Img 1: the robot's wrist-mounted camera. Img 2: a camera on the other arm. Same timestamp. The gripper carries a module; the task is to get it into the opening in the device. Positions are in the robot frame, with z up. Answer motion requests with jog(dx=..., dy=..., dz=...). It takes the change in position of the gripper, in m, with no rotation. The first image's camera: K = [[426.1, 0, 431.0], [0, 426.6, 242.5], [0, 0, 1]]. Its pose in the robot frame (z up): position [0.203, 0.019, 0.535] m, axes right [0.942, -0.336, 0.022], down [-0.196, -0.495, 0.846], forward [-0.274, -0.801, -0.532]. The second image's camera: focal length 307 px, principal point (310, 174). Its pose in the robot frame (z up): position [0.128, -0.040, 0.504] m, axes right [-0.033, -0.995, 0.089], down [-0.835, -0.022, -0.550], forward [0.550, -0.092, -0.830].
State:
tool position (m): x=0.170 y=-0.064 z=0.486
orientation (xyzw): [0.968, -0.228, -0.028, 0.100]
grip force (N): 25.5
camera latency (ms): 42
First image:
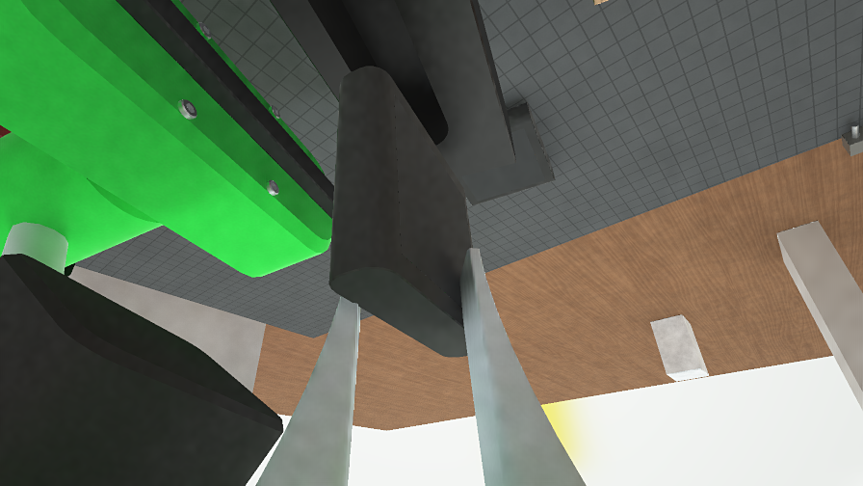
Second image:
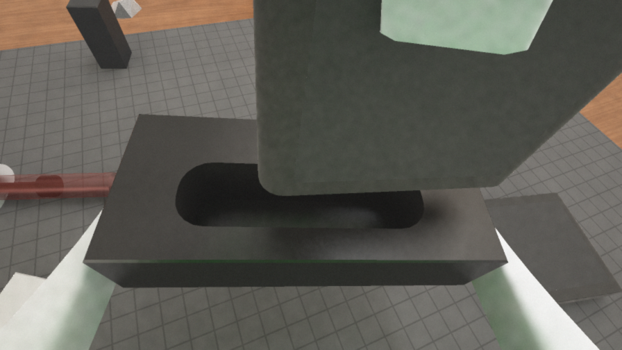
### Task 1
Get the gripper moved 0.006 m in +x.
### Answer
jog(dx=0.006, dy=0.000, dz=0.000)

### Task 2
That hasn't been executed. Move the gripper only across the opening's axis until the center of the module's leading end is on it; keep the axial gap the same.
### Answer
jog(dx=0.000, dy=0.018, dz=0.000)
